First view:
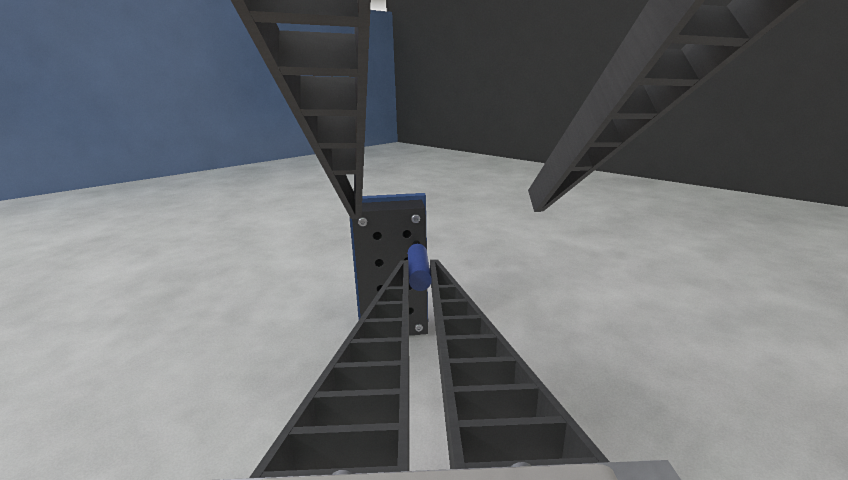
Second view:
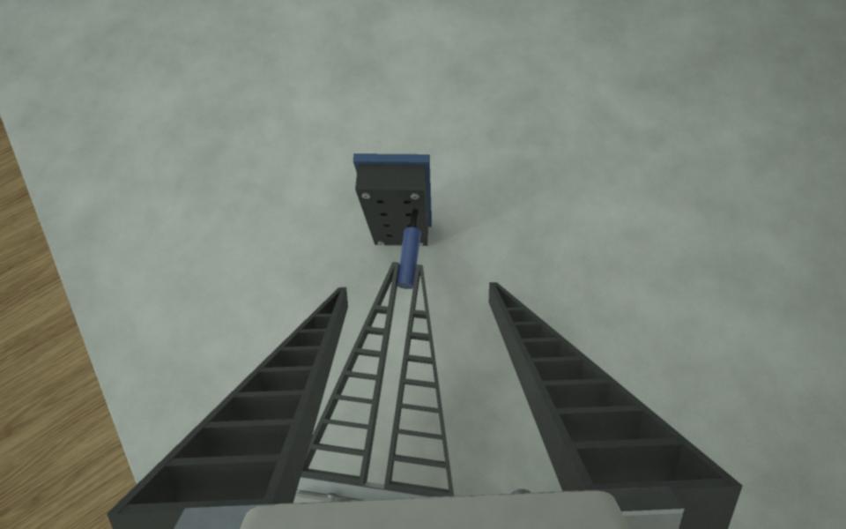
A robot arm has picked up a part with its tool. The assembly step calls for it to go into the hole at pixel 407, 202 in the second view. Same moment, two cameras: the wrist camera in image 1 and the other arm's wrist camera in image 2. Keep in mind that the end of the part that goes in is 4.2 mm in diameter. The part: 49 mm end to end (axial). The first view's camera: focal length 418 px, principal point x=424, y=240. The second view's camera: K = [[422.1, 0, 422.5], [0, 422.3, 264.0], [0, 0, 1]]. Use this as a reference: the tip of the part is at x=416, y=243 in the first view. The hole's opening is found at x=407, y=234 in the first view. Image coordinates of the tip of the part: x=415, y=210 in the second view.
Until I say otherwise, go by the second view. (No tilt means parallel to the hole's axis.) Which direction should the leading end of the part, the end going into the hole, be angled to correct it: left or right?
left

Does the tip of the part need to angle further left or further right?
Further left

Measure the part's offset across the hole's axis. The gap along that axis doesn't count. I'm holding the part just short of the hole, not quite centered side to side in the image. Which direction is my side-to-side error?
Rightward.

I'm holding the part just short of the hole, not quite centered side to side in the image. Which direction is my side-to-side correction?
Leftward.

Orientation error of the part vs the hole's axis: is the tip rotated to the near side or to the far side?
far side

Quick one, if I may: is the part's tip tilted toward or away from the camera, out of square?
Away

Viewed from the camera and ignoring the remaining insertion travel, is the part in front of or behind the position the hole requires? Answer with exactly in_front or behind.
behind
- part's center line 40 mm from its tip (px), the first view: x=419, y=272
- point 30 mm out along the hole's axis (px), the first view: x=412, y=255
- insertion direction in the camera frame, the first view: [-0.13, -0.36, 0.92]
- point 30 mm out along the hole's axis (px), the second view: x=404, y=249
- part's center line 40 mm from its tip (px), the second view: x=407, y=271
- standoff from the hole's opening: 0.24 cm
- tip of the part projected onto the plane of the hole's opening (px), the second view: x=415, y=206
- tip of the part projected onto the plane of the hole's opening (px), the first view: x=415, y=241
